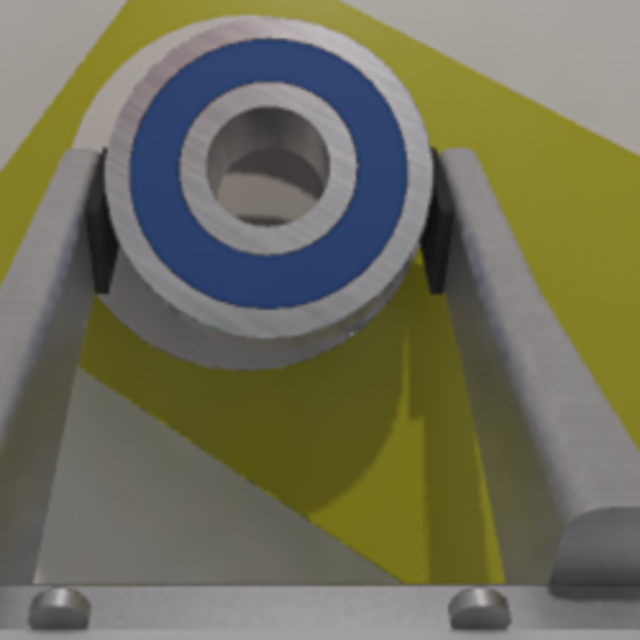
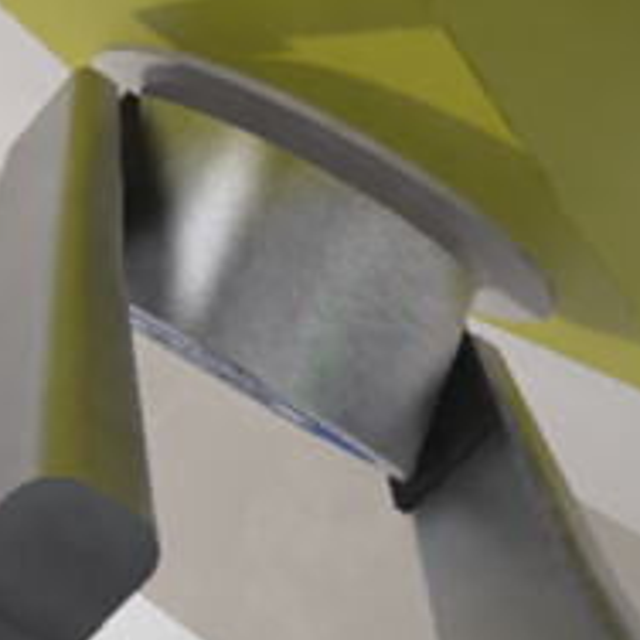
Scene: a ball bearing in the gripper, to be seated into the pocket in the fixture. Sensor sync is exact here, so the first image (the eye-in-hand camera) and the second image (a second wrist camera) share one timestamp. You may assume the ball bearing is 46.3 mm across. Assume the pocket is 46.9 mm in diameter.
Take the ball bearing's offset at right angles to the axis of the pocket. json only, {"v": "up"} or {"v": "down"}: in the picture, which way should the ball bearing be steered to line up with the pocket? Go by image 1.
{"v": "up"}
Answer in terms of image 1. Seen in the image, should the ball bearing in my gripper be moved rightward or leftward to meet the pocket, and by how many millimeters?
Leftward, 4 mm
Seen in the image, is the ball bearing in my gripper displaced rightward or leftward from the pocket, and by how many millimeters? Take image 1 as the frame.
Rightward, 4 mm
